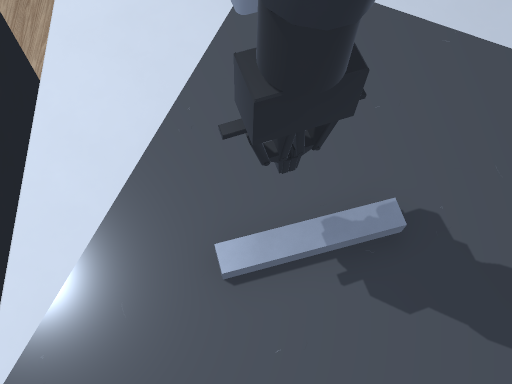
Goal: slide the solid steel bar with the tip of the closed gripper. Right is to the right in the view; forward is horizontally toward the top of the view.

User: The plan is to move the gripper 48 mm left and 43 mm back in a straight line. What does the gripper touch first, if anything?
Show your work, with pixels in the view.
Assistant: Path of the gripper's tip: (285, 163) to (230, 208)
Height above the table: 110 mm to 110 mm
Nothing is in the way.
Answer: Nothing
